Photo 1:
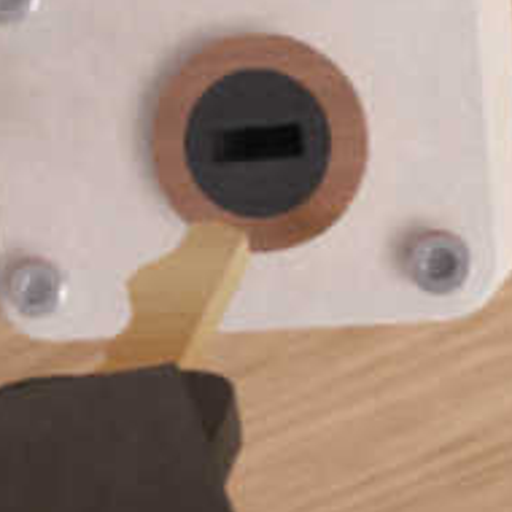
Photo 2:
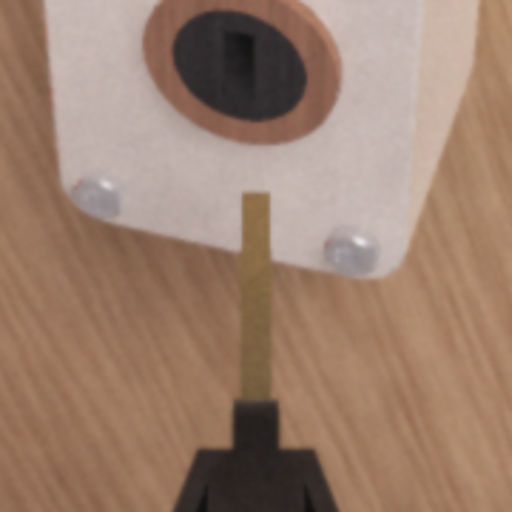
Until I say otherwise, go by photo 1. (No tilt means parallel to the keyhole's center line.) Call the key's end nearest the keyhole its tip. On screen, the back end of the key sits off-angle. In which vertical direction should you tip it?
Up
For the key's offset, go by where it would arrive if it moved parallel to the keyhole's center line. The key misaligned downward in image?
Yes
